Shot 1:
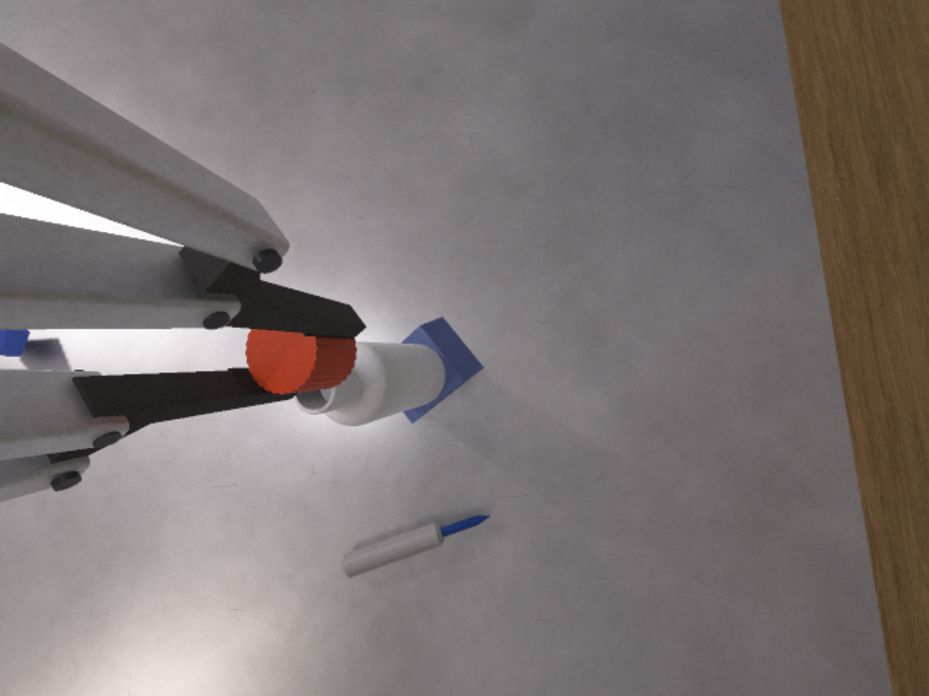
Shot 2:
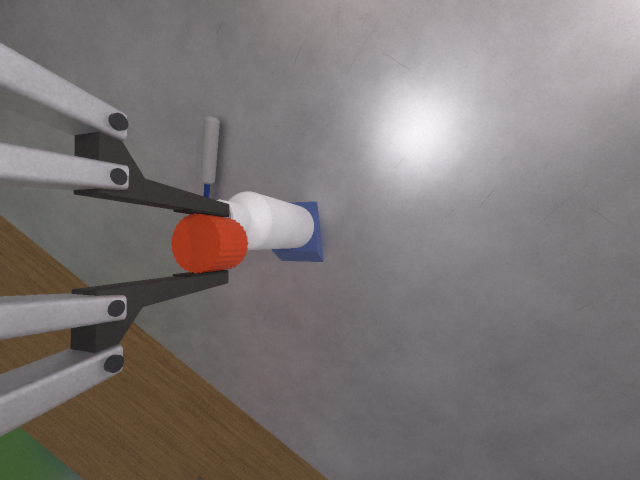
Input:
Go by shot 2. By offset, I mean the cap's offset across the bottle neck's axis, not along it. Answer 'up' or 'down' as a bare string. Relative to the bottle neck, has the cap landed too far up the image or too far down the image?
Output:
down
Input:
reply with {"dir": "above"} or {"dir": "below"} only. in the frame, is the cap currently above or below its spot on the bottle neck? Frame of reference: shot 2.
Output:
{"dir": "below"}
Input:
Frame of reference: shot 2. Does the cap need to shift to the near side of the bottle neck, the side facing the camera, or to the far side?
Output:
far
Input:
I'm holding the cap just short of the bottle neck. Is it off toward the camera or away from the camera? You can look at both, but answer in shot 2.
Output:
It's off toward the camera.
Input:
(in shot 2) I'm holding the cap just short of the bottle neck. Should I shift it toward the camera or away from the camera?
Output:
I should shift it away from the camera.
